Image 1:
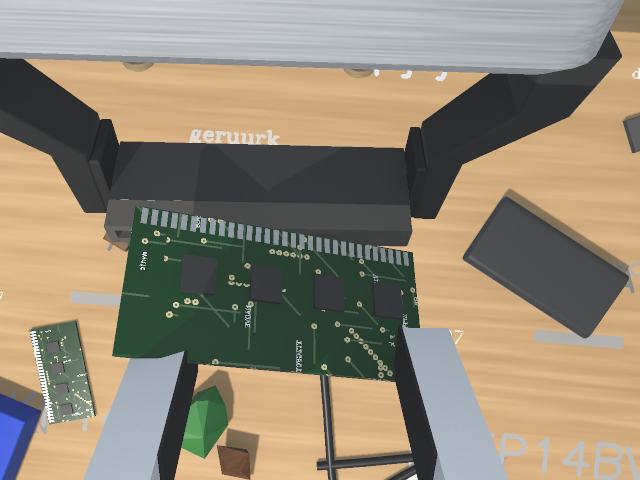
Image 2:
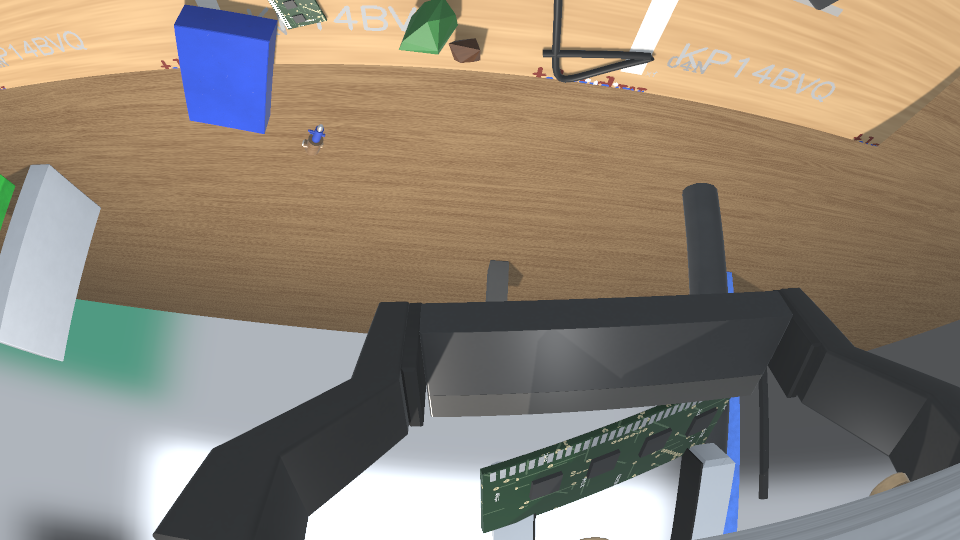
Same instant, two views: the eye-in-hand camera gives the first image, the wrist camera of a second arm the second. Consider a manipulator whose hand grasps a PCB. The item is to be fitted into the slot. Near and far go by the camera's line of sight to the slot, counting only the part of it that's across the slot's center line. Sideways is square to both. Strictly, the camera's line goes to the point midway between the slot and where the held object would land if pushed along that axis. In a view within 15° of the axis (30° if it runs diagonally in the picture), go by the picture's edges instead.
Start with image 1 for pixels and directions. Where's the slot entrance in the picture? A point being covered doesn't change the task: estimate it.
[260, 236]

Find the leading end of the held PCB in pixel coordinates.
[283, 231]

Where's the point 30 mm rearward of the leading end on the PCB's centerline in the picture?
[281, 363]

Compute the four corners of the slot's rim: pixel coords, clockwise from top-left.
[114, 230], [402, 235], [400, 242], [118, 237]

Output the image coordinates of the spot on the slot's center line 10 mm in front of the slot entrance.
[259, 275]

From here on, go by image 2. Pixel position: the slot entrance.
[600, 395]

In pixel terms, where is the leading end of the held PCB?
[628, 420]

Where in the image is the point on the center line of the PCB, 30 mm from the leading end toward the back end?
[602, 485]

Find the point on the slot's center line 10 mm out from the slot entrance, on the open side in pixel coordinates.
[593, 423]

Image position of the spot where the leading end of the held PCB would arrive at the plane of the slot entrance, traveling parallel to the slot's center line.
[630, 415]

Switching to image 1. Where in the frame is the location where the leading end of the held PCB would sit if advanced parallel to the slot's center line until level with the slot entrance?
[283, 224]

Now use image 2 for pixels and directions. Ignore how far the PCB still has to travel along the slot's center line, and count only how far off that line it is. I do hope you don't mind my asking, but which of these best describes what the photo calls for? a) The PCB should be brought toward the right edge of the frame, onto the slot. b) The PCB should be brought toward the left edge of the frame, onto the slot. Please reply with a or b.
b

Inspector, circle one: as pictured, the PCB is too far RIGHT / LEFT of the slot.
Right

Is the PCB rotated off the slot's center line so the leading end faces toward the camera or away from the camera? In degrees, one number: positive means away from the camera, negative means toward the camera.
-1.2

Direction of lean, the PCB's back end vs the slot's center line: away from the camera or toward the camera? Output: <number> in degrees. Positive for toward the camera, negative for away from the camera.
-1.2

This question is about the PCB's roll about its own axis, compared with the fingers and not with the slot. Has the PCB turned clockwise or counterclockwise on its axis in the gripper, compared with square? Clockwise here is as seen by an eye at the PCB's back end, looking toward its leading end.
Clockwise

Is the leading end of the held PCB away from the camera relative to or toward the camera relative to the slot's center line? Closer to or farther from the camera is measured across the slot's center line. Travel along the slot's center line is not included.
Toward

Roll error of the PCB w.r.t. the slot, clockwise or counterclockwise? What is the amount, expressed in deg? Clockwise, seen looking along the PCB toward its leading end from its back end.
Clockwise, 17.7°

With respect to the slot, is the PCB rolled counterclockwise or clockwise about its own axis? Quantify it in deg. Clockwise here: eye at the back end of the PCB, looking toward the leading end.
Clockwise, 17.7°

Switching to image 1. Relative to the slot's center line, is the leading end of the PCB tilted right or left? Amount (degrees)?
Left, 0.1°
